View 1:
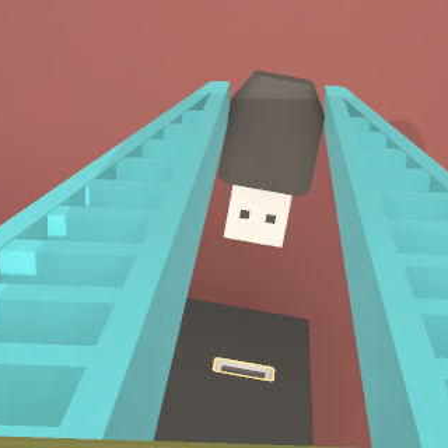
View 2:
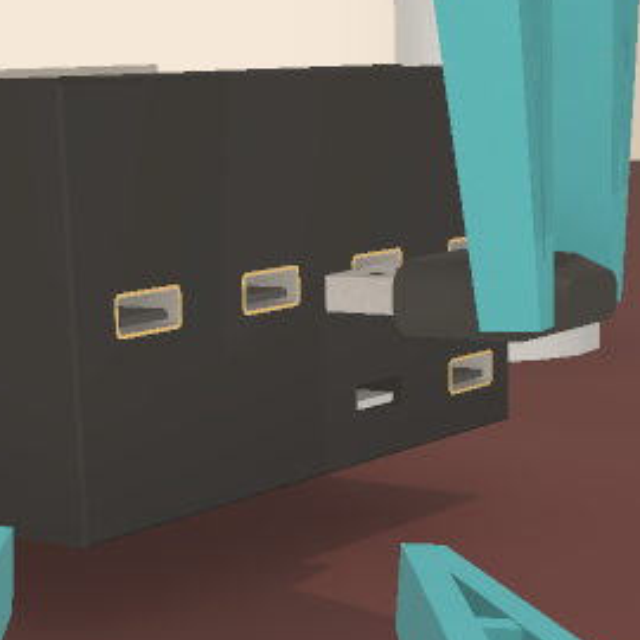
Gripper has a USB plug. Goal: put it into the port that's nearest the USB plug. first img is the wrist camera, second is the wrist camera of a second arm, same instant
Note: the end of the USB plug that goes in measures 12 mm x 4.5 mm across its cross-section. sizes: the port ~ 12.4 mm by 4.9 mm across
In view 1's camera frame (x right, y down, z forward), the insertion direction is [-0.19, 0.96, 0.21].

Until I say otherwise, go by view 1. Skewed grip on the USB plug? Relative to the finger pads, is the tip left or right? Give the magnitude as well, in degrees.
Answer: left, 8 degrees
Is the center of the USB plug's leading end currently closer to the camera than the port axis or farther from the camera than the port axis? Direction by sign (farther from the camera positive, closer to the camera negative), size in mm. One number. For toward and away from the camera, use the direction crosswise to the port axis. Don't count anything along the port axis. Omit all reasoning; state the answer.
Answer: -4
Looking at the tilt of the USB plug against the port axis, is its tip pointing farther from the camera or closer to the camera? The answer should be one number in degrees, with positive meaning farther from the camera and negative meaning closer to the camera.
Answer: 0
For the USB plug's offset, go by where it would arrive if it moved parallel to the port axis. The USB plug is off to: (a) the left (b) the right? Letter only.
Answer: a
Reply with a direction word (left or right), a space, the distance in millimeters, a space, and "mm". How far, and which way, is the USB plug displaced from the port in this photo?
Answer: left 3 mm
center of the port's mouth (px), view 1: (243, 369)
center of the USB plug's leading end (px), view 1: (253, 239)
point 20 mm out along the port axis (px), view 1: (260, 284)
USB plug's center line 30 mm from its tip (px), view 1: (280, 97)
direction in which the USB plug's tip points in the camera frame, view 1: [-0.19, 0.96, 0.21]
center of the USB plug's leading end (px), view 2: (352, 287)
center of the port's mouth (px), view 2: (148, 311)
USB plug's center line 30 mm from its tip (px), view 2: (561, 297)
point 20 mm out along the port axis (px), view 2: (265, 318)
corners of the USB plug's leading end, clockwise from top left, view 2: (323, 275), (379, 264), (379, 299), (325, 311)
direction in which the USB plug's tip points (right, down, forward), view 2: [-0.78, -0.14, 0.61]
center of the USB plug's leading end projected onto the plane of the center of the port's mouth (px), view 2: (164, 278)
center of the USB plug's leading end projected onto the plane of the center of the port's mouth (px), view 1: (226, 376)
